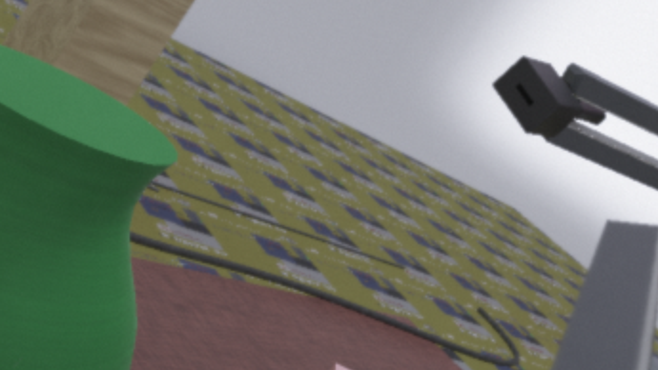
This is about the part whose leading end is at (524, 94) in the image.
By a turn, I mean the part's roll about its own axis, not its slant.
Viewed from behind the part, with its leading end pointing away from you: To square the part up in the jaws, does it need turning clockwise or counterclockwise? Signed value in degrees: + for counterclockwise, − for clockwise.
-20

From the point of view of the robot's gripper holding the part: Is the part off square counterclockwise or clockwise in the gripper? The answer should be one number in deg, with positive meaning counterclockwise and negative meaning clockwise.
+20

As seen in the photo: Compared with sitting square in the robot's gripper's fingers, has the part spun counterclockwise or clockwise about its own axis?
Clockwise

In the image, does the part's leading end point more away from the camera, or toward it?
Toward
